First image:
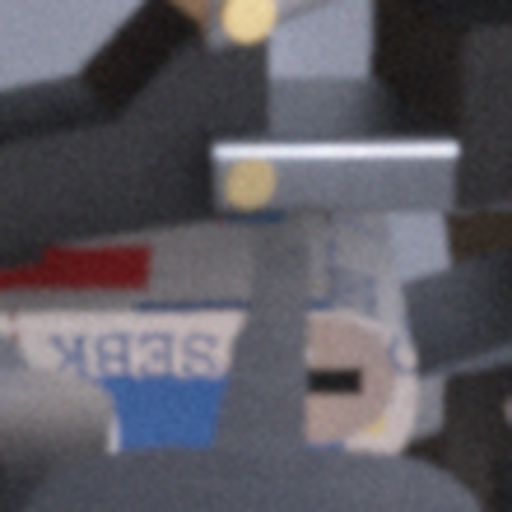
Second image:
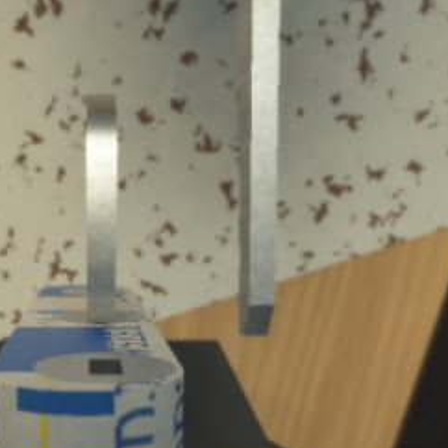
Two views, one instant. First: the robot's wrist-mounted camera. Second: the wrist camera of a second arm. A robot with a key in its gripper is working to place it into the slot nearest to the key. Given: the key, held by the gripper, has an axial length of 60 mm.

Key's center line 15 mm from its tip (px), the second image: [255, 168]
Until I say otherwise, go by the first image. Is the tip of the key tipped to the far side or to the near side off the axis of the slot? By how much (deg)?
0°
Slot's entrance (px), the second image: [105, 366]
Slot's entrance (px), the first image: [323, 381]
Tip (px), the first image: [271, 243]
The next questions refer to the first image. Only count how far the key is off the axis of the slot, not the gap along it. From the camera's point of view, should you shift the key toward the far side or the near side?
The far side
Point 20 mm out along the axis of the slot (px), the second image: [106, 127]
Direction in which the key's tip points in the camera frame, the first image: [0.05, -0.48, 0.87]
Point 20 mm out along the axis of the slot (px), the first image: [334, 511]
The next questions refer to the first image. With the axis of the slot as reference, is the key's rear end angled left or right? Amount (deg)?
3° left
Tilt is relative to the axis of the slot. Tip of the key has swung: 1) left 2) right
2
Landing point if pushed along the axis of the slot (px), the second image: [252, 356]
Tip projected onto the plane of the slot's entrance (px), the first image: [271, 233]
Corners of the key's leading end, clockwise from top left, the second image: [238, 333], [262, 333], [267, 336], [243, 336]
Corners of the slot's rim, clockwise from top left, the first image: [283, 366], [364, 366], [363, 395], [283, 396]
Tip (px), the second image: [253, 334]
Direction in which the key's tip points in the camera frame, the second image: [0.01, 1.00, 0.09]
